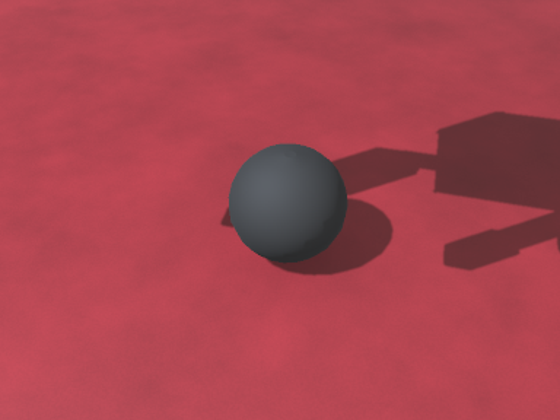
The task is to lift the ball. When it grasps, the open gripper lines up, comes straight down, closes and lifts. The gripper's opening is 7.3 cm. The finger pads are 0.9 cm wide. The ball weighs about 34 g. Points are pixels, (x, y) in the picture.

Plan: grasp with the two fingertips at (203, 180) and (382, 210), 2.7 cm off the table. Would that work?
Yes.
